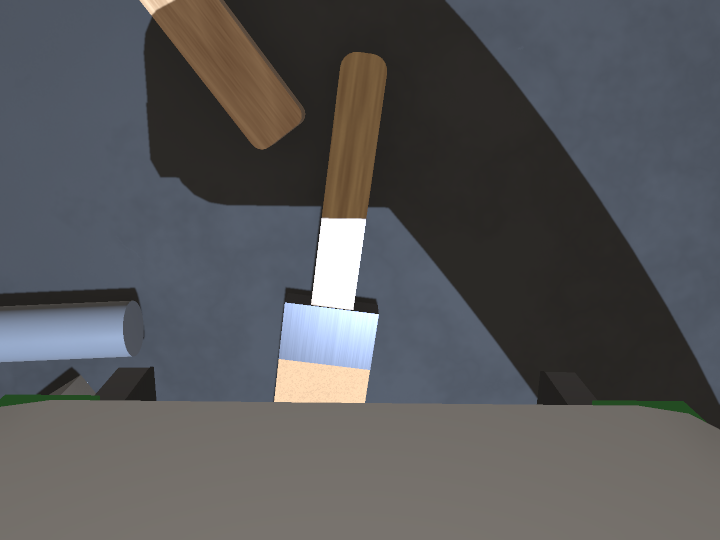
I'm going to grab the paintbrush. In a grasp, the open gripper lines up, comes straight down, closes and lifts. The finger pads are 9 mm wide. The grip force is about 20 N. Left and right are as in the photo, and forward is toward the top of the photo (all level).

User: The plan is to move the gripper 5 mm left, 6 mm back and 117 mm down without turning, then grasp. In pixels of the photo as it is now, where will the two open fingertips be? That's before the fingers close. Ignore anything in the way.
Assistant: [234, 268] and [440, 271]

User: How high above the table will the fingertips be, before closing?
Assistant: 17 mm

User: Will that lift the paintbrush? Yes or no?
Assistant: No

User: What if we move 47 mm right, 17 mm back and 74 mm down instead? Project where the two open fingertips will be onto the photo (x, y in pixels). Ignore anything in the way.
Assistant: [364, 333] and [606, 336]
